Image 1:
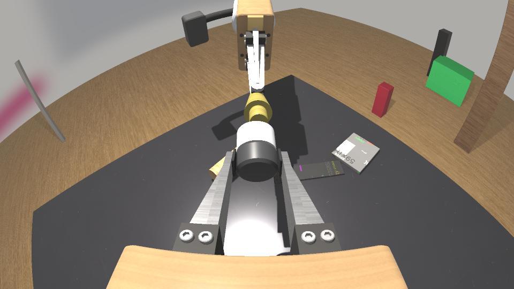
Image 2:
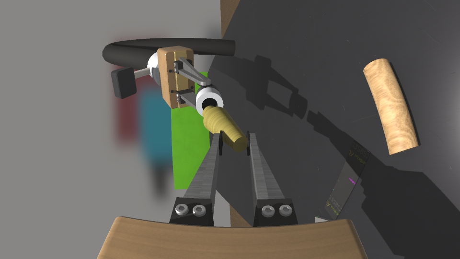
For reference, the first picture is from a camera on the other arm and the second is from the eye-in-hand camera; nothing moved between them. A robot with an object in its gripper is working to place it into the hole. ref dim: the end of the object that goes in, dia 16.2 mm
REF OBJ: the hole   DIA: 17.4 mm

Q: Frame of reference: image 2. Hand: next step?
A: Tilt the object's rear end 17.5° left, pivoting on its tip. Shift the object 1 mm right and 3 mm to the near side. Then push it straight in.
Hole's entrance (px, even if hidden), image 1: [255, 134]
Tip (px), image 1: [258, 122]
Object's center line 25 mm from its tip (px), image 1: [257, 110]
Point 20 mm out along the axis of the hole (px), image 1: [254, 117]
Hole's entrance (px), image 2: [209, 105]
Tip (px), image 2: [209, 112]
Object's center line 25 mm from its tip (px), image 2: [219, 122]
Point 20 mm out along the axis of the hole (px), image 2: [210, 112]
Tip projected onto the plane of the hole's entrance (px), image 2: [208, 108]
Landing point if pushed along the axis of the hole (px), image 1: [259, 133]

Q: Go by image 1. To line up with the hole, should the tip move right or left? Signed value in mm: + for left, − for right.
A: 3

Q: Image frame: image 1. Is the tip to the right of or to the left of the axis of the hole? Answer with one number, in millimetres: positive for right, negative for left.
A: 3
